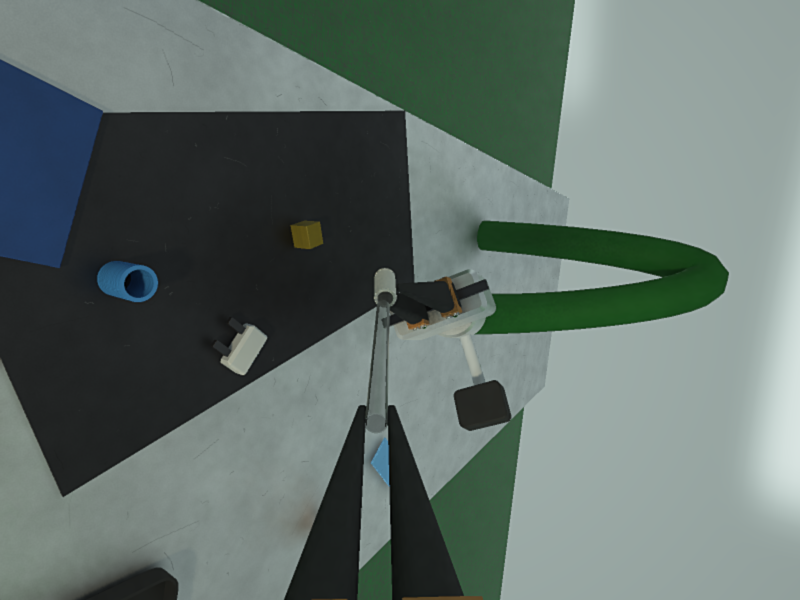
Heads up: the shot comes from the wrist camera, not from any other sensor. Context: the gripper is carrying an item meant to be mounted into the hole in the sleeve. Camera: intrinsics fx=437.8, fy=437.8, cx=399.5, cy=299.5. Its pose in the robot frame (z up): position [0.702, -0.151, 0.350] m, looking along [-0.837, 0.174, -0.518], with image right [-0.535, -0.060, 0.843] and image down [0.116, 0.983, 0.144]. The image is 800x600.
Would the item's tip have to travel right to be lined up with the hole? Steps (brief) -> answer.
Leading end at (383, 306), hole at (385, 298)
Gap along the axis ≈ 2.3 mm
Pushed straight in, it lands at (383, 304)
Its miss has a component of 2.2 px left
Scale that way ≈ 1.39 px/mm
Offset = 2.2 / 1.39 = 1.6 mm
=> yes
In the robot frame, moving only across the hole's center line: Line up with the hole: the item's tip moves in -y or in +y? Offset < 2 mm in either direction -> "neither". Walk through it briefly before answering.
Move right ≈ 1.6 mm, along [-0.57, -0.07, 0.82]
Move away from the camera ≈ -5.2 mm, along [-0.31, 0.94, -0.14]
y: 1.6 × -0.07 + -5.2 × 0.94 = -5.0 mm
=> -y
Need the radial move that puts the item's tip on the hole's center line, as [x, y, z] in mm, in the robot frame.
[0.8, -5.0, 2.0]
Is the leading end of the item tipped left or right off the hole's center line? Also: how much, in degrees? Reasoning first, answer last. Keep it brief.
Leading end at (383, 306)
50 mm back along its center line: (381, 332)
If it were straight, that would be at (383, 347)
The difference has a component of 1.8 px left
At about 1.62 px/mm, that's 1.8 / 1.62 = 1.1 mm
Its tail end leans asin(1.1 / 50) = 1° that way, so its leading end points right
=> right, 1 degree
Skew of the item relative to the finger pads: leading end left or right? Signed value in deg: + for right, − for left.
2
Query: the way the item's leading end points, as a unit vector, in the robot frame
[-0.82, -0.13, -0.55]
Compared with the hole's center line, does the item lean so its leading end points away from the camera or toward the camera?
away
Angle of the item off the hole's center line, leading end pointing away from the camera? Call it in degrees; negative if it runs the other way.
12
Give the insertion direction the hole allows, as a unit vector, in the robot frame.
[-0.76, -0.33, -0.55]
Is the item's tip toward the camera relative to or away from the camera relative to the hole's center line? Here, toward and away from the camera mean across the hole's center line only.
away
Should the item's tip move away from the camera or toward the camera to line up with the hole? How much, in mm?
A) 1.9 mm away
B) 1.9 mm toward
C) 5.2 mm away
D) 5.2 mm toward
D
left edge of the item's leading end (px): (376, 306)
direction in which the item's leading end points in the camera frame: [-0.02, -0.31, 0.95]
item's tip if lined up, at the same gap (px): (385, 299)
